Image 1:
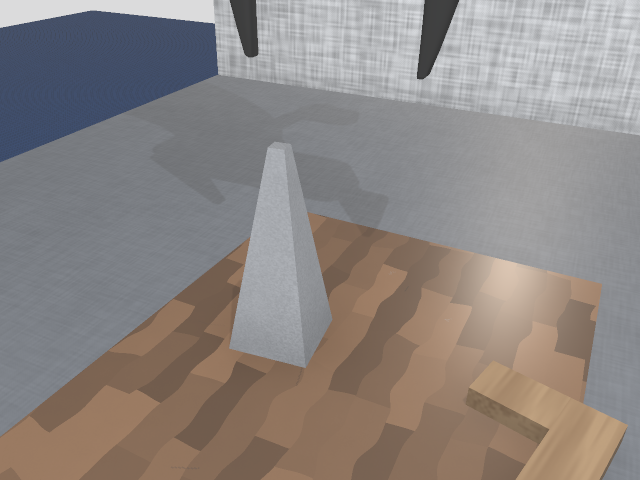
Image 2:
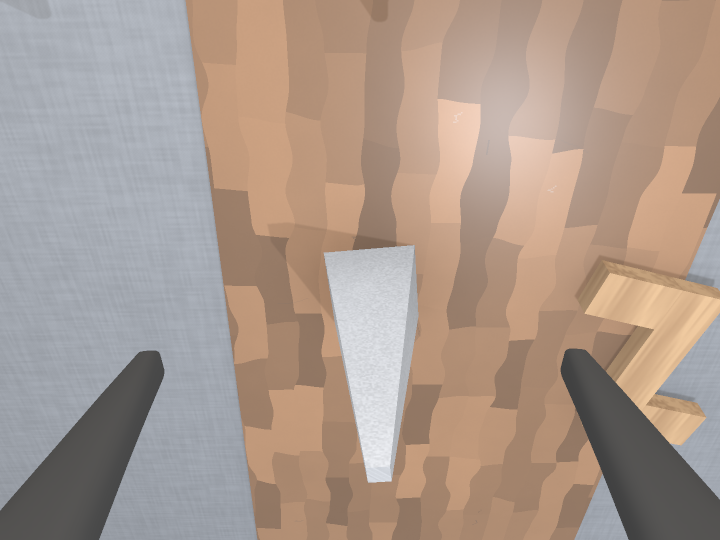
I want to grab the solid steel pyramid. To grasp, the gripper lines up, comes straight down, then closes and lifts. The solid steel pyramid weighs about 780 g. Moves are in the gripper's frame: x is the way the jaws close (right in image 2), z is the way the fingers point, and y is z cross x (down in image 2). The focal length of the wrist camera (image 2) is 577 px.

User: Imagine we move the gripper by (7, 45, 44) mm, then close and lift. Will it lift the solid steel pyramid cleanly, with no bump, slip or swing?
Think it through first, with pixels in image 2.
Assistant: Open fingertips: (240, 369) and (522, 368)
Their height above the table: 94 mm
Way in: clear.
Between the pads: nothing. They close 18 mm to the side of it.
Answer: No.

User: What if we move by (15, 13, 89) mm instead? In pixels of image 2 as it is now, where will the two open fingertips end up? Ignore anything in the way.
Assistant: (269, 228) and (528, 226)

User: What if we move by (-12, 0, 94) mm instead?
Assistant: (198, 193) and (460, 191)

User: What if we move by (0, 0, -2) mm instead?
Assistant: (159, 368) and (565, 367)

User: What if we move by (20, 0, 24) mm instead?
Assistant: (255, 303) and (607, 301)
